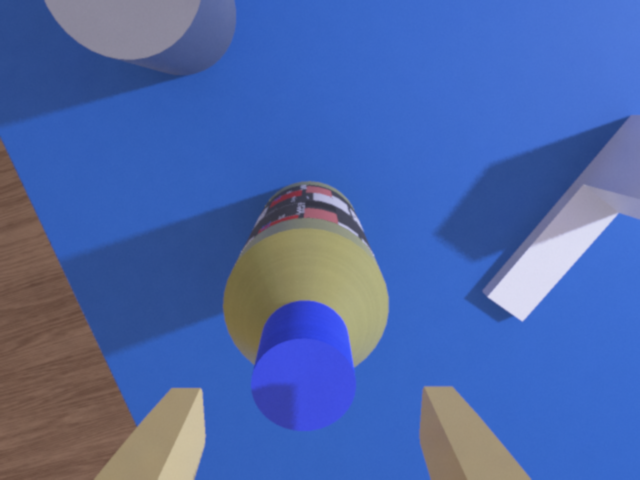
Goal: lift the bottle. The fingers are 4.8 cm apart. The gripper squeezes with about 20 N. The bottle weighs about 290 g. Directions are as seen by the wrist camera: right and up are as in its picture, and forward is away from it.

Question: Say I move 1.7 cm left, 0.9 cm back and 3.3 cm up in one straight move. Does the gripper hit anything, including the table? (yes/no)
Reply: no

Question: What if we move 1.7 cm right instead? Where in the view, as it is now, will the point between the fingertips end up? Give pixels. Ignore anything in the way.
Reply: [389, 413]

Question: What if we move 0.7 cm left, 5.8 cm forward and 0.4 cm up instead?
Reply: [294, 339]

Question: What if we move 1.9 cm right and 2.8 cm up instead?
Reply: [399, 288]

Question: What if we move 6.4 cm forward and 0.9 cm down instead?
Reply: [315, 370]

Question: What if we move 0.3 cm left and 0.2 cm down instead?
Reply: [300, 423]

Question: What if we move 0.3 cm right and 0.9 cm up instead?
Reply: [326, 374]

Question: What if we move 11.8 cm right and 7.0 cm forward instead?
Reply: [631, 342]
